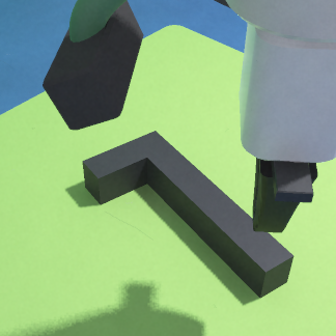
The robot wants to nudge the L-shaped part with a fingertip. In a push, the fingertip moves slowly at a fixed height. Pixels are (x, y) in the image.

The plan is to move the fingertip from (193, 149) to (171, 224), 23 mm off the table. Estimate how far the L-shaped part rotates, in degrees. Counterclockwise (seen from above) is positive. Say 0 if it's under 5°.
23
